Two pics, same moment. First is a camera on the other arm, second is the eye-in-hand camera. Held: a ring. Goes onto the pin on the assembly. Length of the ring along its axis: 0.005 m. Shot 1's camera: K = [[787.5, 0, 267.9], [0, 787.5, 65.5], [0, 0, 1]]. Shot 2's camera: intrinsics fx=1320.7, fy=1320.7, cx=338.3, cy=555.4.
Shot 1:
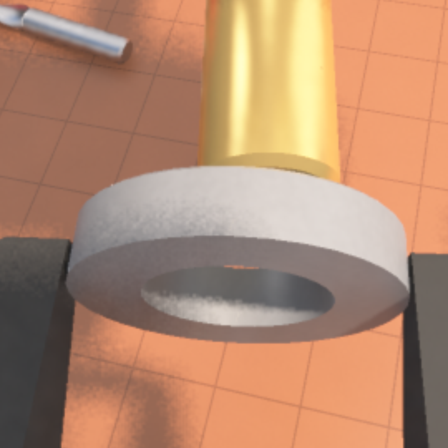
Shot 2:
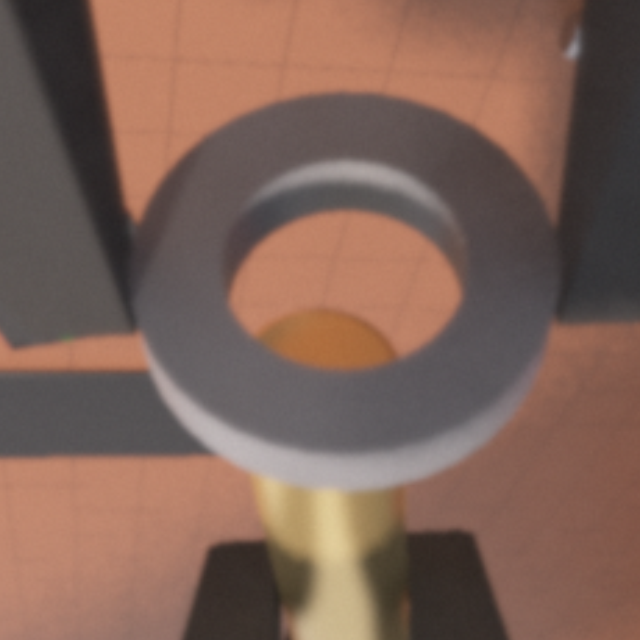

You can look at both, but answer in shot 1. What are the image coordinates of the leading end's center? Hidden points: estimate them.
[241, 236]
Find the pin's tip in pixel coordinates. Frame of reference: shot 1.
[268, 193]
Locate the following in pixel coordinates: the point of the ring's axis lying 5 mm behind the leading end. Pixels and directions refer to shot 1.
[238, 293]
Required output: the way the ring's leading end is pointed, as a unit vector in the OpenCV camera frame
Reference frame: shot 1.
[0.04, -0.83, 0.55]
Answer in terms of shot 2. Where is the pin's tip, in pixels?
[315, 375]
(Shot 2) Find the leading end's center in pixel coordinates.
[345, 307]
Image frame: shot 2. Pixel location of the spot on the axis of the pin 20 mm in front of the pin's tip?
[290, 187]
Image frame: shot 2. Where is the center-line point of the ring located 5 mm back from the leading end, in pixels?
[344, 265]
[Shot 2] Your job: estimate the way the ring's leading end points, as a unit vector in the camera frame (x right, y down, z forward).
[0.02, 0.38, 0.93]
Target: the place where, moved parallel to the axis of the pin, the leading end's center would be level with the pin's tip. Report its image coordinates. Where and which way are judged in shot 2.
[347, 327]
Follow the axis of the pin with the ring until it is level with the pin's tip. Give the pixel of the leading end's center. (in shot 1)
[242, 210]
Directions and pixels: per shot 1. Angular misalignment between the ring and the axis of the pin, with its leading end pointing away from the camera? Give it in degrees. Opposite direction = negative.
1
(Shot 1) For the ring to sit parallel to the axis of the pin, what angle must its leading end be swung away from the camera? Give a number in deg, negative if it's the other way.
-1
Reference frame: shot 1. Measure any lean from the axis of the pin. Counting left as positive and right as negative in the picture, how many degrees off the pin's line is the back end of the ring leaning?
2°
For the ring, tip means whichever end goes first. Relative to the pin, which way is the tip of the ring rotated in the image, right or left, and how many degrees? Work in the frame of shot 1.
Right, 2 degrees
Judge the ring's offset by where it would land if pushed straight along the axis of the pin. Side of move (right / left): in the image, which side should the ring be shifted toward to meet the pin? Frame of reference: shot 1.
Right
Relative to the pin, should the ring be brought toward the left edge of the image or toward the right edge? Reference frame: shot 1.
It should be brought toward the right edge.
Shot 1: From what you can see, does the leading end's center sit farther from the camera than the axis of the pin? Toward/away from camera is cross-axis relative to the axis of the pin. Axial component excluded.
Yes
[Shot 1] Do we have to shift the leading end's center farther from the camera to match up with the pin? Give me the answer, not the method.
No
